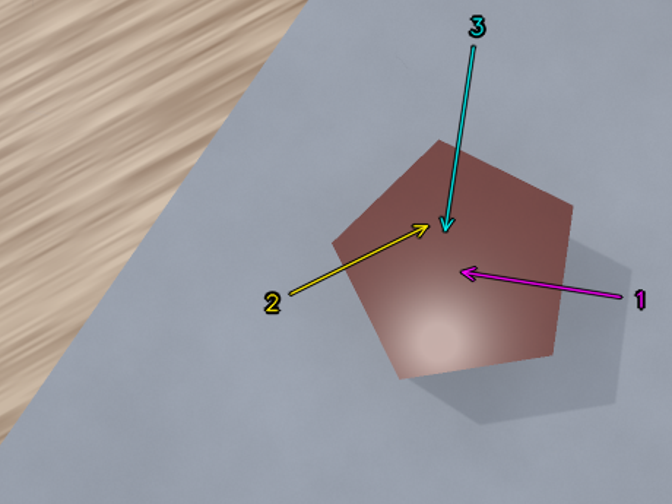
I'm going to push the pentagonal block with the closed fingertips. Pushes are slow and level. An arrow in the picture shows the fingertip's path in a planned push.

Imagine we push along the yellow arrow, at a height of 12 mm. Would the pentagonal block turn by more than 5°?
Yes.
